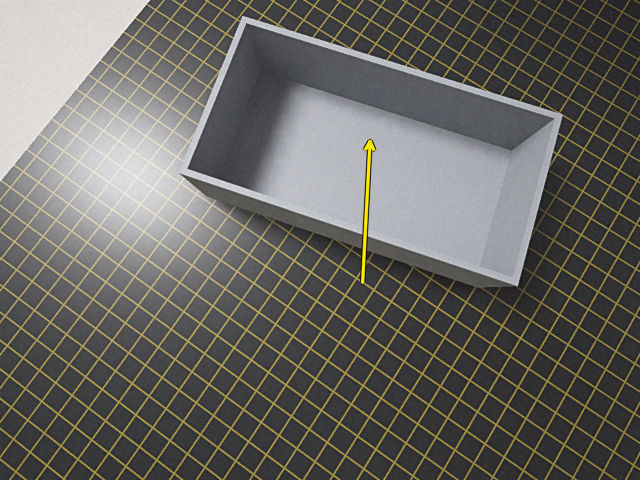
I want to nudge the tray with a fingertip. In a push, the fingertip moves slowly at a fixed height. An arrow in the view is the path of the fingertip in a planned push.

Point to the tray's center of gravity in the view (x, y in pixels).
[365, 163]
